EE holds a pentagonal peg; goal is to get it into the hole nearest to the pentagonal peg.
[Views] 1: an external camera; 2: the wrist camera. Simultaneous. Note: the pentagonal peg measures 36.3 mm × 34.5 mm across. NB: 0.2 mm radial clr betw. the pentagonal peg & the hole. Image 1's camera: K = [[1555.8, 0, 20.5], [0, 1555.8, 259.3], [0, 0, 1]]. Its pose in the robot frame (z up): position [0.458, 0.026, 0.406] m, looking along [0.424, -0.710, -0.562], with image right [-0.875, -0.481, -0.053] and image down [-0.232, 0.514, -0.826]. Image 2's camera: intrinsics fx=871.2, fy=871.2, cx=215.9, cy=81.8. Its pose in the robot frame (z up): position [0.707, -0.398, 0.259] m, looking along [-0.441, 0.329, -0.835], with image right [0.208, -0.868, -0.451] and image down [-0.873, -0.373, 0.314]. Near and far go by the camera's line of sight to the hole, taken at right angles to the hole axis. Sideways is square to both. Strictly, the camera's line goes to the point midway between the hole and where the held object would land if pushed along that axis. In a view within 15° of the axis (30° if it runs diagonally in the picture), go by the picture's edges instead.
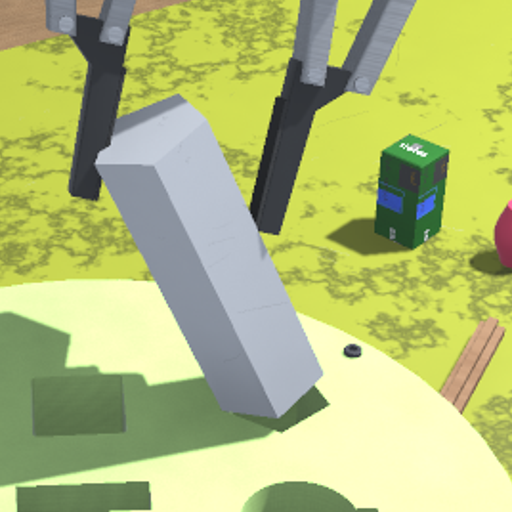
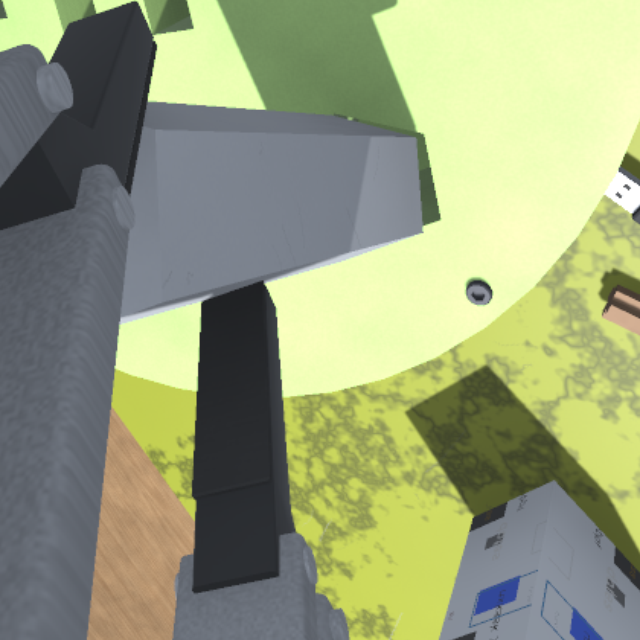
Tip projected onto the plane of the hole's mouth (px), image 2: [367, 175]
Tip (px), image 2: [358, 187]
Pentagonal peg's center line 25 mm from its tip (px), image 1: [244, 328]
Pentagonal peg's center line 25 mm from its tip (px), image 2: [315, 191]
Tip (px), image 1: [270, 381]
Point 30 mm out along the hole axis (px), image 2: [330, 234]
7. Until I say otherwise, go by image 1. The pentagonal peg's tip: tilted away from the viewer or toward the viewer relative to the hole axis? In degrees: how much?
5° away
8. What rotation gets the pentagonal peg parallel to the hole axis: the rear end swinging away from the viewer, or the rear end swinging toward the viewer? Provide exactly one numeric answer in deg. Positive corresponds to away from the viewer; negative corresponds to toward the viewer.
5
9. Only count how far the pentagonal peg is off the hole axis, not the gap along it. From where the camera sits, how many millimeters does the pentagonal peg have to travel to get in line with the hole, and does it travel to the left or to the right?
1 mm, to the right
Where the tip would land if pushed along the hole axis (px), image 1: [269, 397]
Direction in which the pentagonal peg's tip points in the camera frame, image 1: [0.43, 0.74, 0.52]
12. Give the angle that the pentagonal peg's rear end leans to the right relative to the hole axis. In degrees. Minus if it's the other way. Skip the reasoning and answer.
-22
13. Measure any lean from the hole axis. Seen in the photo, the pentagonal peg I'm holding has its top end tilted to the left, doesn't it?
Yes
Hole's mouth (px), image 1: [273, 396]
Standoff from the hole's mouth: 7 mm
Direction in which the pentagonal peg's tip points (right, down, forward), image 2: [0.52, 0.06, 0.85]
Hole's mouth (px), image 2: [371, 180]
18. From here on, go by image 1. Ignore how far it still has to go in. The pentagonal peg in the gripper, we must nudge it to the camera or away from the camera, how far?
Away from the camera, 1 mm.
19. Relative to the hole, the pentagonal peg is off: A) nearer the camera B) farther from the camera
A
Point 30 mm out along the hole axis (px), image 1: [276, 325]
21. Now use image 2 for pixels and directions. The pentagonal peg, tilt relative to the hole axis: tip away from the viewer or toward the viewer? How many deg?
16° away
